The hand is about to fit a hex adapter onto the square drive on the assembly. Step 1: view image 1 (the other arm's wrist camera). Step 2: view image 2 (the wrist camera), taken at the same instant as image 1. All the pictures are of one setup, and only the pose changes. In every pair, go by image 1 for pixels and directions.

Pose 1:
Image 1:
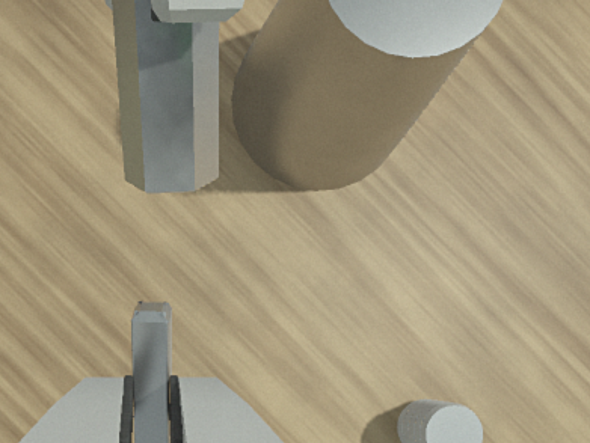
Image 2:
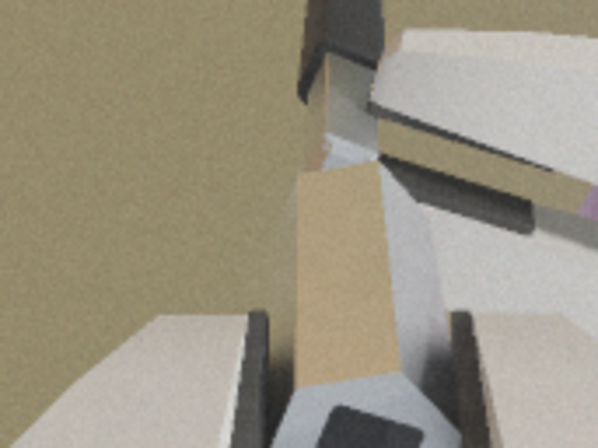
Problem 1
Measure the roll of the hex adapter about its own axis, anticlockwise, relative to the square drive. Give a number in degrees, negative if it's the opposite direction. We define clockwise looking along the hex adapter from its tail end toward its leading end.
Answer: 3.1
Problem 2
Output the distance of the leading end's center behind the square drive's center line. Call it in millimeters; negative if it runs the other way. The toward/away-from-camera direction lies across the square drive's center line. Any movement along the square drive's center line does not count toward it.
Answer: -0.2
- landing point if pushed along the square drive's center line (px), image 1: (170, 307)
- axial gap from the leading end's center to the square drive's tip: 21.0 mm

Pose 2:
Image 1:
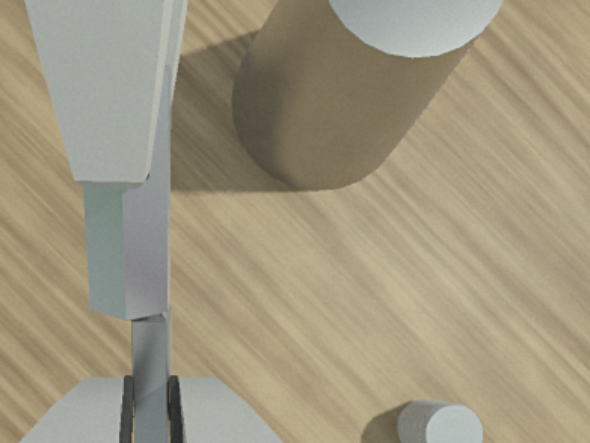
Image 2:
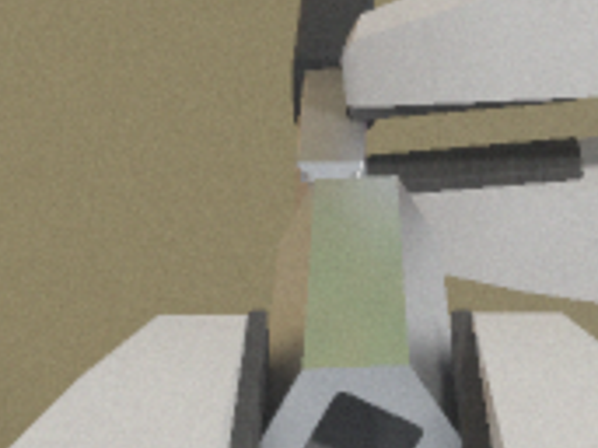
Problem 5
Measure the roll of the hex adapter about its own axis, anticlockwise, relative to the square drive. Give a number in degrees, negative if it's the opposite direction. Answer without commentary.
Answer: -28.1
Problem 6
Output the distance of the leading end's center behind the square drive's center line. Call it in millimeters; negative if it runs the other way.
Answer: -2.0
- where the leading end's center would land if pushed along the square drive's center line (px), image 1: (131, 312)
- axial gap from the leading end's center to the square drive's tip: 1.7 mm

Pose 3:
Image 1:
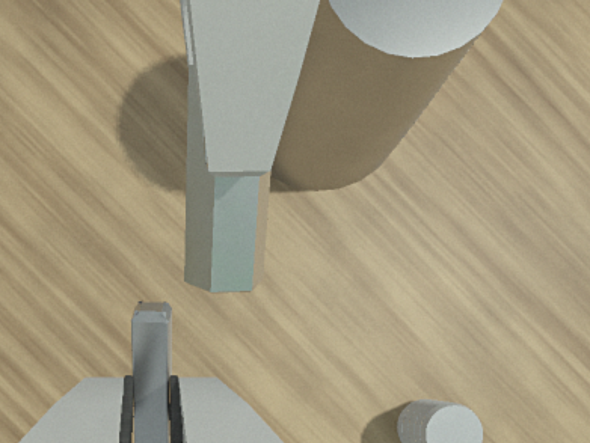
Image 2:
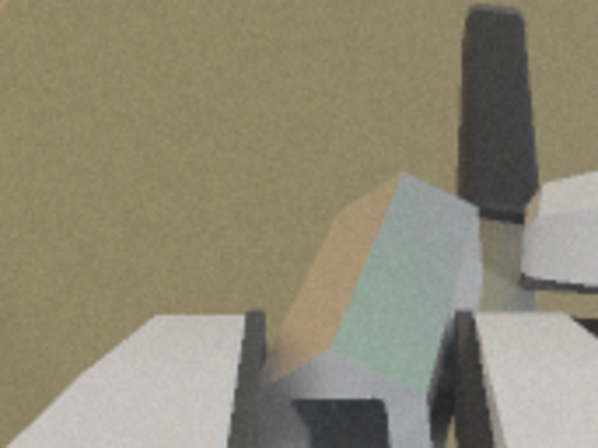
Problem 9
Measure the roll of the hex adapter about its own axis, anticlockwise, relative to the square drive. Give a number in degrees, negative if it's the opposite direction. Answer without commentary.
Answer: 12.9
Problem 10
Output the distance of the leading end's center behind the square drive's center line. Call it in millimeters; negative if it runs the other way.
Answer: 9.1
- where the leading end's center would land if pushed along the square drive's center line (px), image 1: (223, 286)
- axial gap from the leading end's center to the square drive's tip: 0.8 mm

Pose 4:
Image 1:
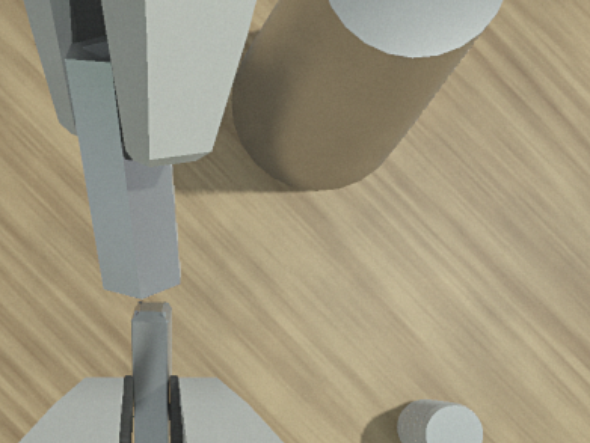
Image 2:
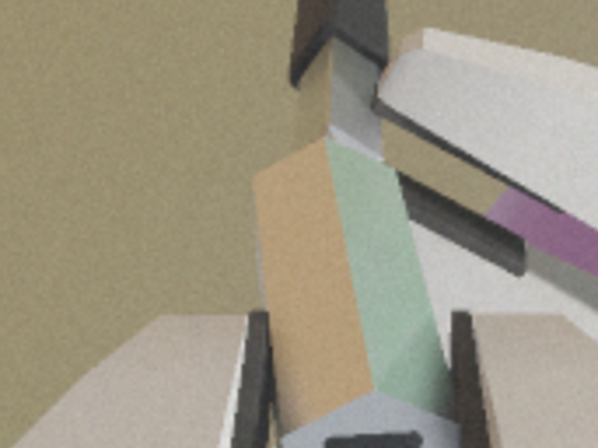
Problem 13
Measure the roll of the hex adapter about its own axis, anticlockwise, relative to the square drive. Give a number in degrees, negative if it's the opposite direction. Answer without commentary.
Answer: 34.8
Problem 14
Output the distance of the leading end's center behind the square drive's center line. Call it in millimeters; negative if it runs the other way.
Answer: 0.4
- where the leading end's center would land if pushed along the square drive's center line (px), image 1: (143, 305)
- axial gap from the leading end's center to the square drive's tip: 5.3 mm

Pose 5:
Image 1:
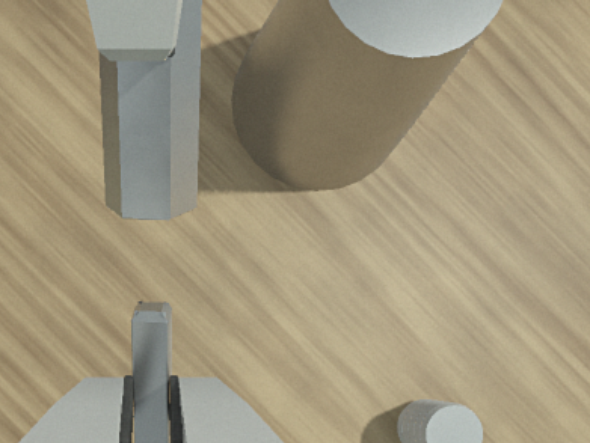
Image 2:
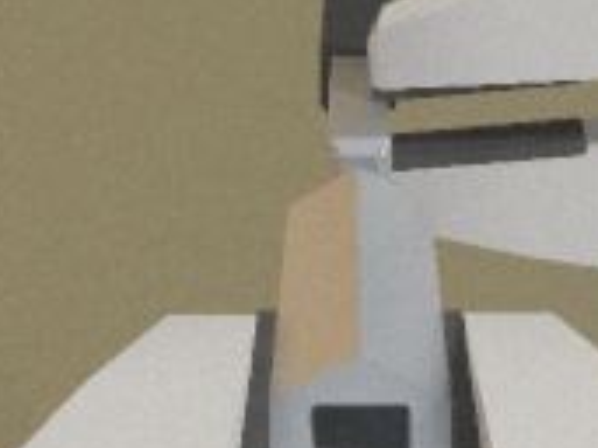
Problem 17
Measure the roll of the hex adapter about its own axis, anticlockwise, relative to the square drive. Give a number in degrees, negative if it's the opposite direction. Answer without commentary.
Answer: 0.0
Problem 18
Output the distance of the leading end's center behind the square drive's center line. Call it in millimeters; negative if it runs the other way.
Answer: 0.0
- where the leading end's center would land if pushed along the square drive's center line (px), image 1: (151, 306)
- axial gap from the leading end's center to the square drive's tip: 16.7 mm
